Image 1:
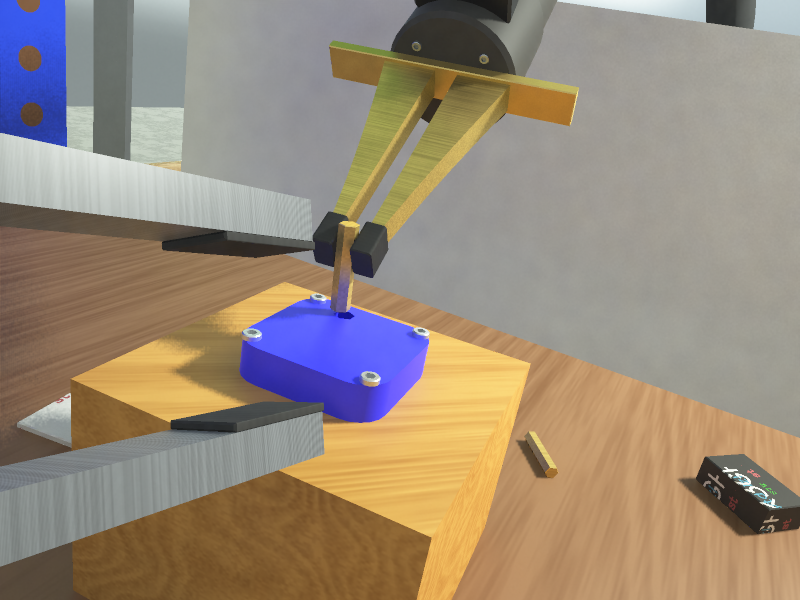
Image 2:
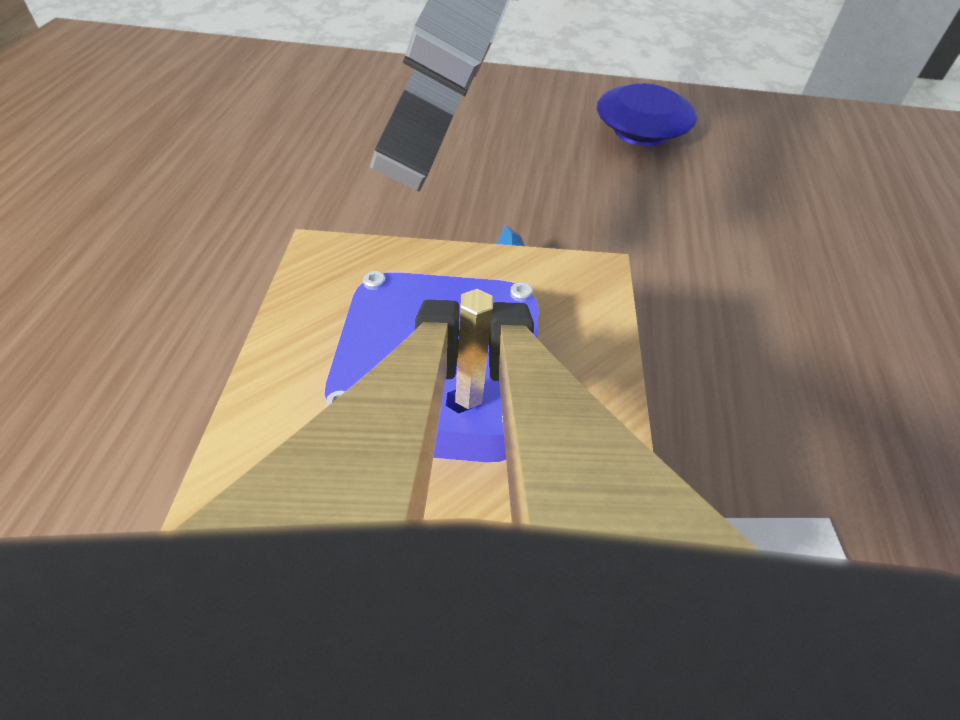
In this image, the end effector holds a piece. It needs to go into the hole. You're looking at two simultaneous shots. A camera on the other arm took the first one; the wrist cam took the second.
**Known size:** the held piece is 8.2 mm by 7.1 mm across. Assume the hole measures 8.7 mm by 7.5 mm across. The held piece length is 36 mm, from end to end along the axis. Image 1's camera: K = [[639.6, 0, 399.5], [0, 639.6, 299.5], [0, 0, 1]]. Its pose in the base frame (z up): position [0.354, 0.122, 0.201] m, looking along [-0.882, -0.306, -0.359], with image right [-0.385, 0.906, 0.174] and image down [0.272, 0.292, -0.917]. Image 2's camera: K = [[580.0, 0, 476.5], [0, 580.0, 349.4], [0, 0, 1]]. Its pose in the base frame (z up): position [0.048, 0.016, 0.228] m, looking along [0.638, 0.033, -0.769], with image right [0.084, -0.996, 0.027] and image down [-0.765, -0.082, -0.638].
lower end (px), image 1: (340, 309)
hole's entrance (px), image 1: (344, 315)
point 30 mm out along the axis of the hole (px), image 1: (355, 244)
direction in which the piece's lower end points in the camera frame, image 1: [-0.13, 0.92, 0.37]
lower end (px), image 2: (468, 397)
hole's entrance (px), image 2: (460, 400)
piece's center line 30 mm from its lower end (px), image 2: (475, 318)
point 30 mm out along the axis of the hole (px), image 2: (460, 325)
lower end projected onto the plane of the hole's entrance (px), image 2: (468, 401)
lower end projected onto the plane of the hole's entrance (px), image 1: (339, 313)
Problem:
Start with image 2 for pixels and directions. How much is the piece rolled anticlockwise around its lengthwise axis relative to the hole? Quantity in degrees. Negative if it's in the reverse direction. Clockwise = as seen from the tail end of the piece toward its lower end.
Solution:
3
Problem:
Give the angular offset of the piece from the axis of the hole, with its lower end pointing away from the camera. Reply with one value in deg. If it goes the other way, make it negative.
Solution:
-1
